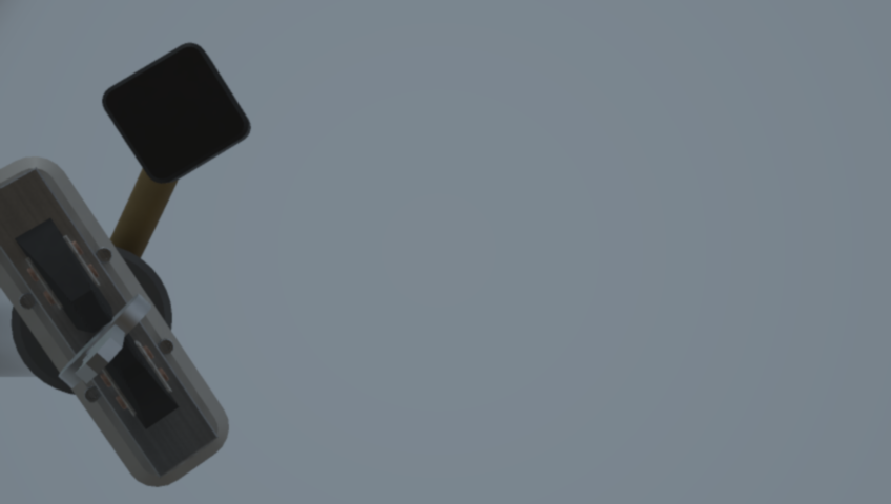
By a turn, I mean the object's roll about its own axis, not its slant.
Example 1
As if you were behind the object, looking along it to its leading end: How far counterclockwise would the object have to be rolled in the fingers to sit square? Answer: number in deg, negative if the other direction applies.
14

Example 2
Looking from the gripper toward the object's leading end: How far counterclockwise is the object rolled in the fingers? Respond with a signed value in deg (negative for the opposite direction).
-14
